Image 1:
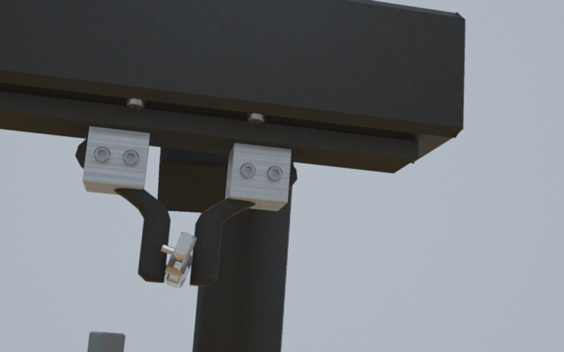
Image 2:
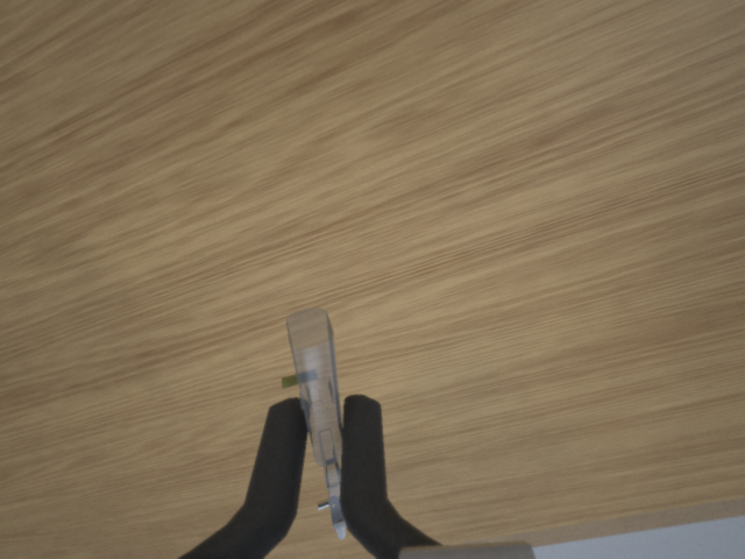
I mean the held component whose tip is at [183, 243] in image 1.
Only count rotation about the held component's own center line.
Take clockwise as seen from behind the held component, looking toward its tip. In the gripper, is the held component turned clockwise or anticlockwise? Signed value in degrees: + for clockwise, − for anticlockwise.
-16
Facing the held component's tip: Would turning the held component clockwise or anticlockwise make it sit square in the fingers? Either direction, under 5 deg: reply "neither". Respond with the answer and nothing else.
Anticlockwise
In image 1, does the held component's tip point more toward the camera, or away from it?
Toward
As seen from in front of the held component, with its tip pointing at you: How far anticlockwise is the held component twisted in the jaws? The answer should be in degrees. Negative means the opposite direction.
-16
